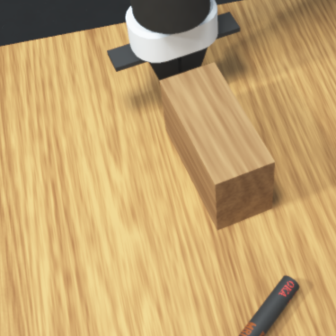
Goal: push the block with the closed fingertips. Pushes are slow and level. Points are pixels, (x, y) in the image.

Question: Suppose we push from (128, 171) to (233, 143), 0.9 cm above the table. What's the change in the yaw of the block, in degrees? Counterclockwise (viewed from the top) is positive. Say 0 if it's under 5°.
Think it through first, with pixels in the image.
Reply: In the image, it goes mostly right.
The center of mass is at (215, 144). Projected to the push's height, it's at (216, 162).
The push's line passes above the center of mass.
Pushing right, above the center of mass, turns it clockwise.
Answer: -53
